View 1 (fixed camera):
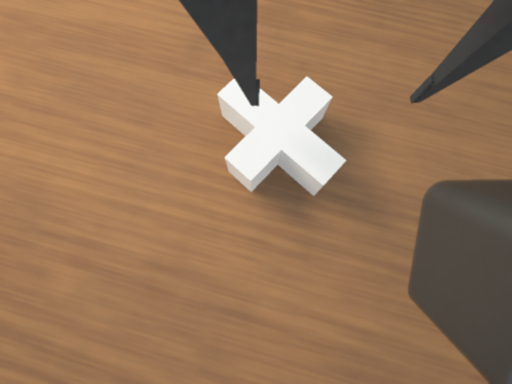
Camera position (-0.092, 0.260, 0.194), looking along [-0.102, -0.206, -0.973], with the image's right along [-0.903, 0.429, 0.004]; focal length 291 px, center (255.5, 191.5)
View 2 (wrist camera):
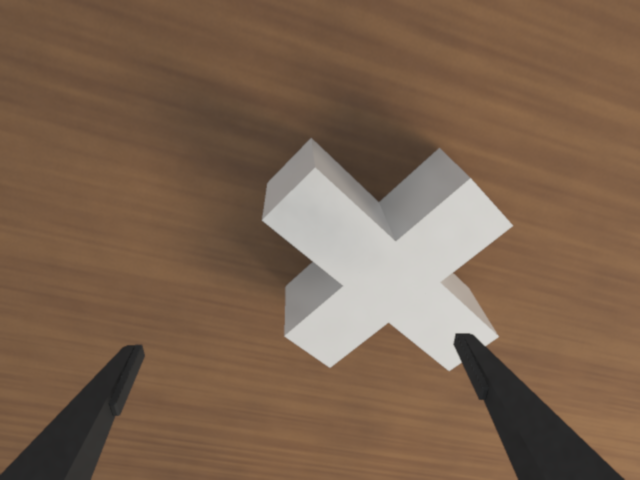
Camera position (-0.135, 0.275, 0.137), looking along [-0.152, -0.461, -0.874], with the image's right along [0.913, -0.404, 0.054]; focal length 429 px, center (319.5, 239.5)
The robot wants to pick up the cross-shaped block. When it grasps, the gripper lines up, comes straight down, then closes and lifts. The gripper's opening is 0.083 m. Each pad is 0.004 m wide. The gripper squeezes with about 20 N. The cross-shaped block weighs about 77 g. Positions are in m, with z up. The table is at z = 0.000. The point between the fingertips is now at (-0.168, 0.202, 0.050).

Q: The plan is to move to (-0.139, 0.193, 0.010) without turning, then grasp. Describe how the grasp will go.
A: It's held firmly, and lifts cleanly.

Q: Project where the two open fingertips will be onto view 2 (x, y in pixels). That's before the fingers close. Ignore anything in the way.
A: (265, 256) and (501, 249)

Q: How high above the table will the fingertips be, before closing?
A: 0.010 m
